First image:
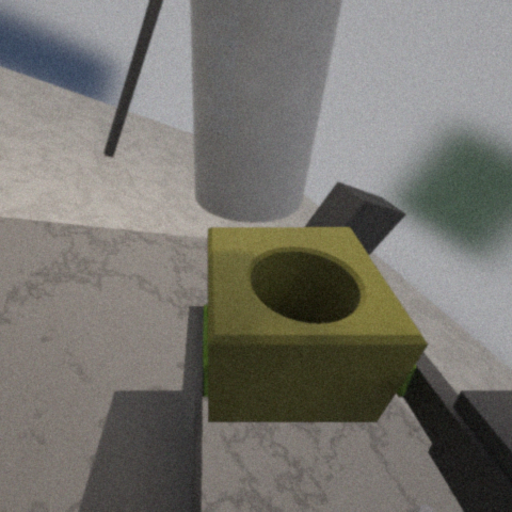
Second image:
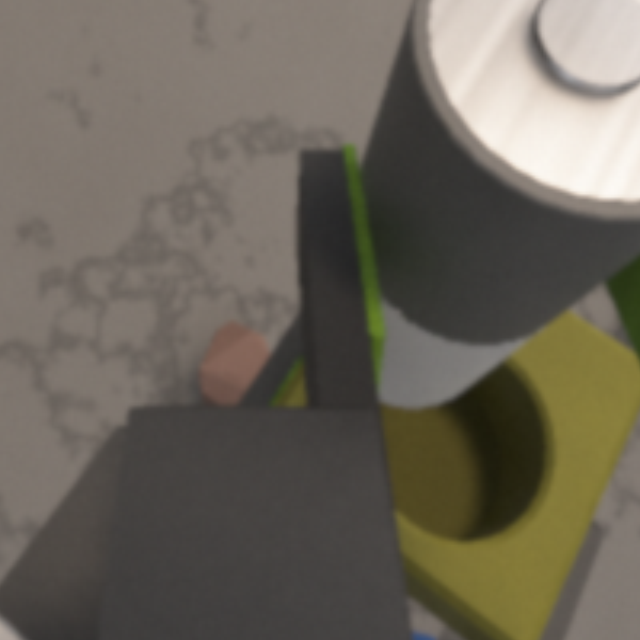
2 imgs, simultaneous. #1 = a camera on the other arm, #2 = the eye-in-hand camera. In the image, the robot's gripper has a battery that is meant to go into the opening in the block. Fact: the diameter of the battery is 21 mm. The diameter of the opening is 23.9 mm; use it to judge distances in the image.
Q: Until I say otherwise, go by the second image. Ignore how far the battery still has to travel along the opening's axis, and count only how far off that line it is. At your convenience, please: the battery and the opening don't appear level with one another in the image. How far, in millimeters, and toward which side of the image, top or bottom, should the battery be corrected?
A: Toward the bottom, 11.3 mm

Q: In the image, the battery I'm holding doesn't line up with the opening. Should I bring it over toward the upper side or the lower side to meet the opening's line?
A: lower

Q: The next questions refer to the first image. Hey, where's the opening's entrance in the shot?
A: (304, 279)

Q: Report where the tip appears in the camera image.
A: (247, 196)

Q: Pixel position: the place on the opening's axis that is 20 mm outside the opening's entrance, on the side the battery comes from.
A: (324, 198)

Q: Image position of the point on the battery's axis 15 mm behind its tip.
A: (254, 116)

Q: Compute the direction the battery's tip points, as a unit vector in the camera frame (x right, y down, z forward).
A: [0.00, 0.80, 0.60]

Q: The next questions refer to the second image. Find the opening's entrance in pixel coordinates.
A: (456, 435)

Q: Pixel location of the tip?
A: (404, 313)

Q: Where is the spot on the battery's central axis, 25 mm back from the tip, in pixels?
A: (444, 255)

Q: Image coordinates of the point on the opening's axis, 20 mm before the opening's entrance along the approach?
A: (492, 414)

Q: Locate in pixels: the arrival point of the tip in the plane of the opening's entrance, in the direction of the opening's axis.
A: (384, 343)

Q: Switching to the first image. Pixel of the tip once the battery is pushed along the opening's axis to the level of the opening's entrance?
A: (241, 267)

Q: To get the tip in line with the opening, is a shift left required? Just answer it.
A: no
